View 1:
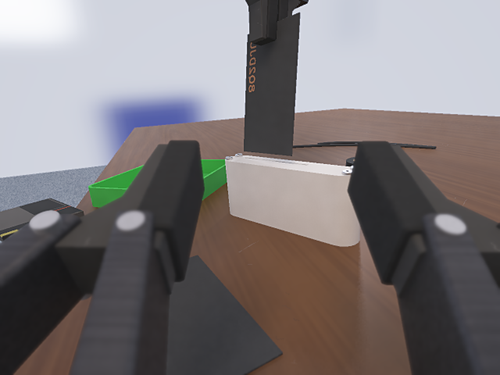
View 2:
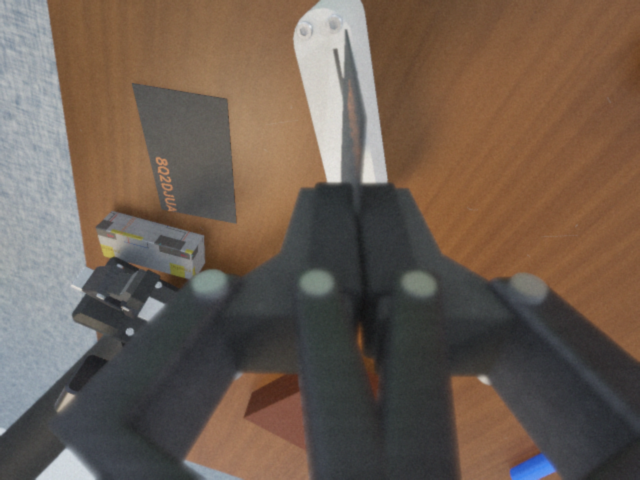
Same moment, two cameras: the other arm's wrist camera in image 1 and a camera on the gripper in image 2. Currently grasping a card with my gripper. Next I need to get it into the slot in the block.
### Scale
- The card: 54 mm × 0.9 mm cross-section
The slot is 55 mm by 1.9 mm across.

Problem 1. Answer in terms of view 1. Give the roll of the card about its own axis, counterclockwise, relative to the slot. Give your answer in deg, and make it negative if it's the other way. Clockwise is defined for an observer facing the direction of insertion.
-13

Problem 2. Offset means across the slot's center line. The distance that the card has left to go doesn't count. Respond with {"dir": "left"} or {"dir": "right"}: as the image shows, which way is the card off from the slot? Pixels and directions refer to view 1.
{"dir": "left"}

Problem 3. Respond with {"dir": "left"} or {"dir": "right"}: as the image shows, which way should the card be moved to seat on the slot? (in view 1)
{"dir": "right"}

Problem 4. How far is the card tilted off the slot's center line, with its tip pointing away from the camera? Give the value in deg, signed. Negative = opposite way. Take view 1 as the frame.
-8

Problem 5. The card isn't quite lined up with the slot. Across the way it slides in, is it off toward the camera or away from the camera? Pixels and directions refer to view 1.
away

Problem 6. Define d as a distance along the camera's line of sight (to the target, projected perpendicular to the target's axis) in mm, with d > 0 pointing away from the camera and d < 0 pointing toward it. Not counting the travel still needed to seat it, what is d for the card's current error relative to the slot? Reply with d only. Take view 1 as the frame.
4.3

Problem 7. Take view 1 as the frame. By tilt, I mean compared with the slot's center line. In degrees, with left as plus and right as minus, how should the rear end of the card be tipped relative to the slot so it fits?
+5°
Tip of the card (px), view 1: [265, 153]
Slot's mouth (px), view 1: [273, 160]
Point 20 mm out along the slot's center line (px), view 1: [272, 132]
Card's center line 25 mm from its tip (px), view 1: [267, 117]
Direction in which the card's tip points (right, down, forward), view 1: [-0.04, 0.99, 0.16]
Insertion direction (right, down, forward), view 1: [0.07, 0.95, 0.30]
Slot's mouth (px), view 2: [348, 121]
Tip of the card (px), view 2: [343, 109]
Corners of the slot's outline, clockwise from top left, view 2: [332, 50], [337, 49], [361, 179], [357, 179]
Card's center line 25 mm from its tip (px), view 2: [345, 134]
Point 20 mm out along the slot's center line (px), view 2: [341, 144]
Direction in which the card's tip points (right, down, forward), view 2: [0.02, -0.61, 0.79]
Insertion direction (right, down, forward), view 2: [0.19, -0.64, 0.74]
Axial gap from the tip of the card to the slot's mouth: 4.8 mm
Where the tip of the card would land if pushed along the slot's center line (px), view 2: [345, 104]
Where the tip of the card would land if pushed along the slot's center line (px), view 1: [265, 160]
